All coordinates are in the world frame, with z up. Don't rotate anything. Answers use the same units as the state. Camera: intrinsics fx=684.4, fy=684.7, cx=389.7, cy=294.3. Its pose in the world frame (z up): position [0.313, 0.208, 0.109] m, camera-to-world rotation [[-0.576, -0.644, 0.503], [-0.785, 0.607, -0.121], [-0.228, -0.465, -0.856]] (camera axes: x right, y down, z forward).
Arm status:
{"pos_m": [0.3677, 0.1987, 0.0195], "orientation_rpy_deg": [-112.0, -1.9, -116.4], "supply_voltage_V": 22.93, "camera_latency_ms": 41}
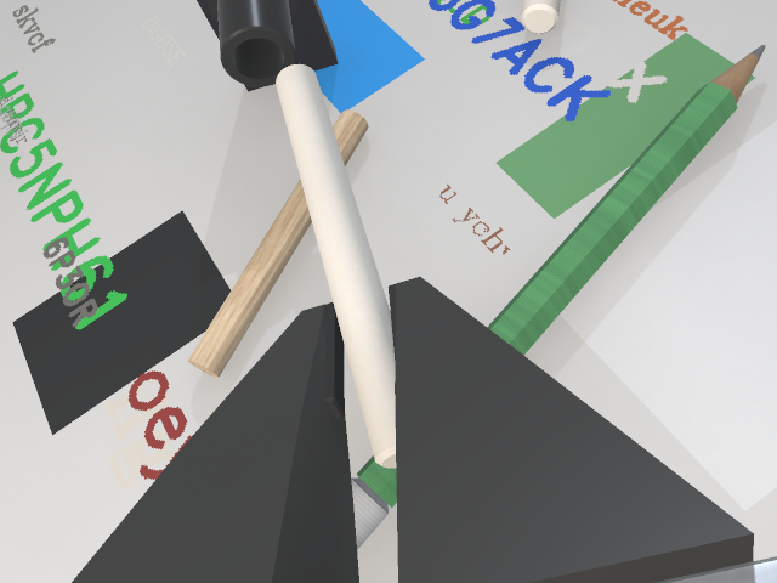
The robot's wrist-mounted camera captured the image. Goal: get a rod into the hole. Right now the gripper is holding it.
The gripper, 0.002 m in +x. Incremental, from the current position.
[0.0020, 0.0000, 0.0000]
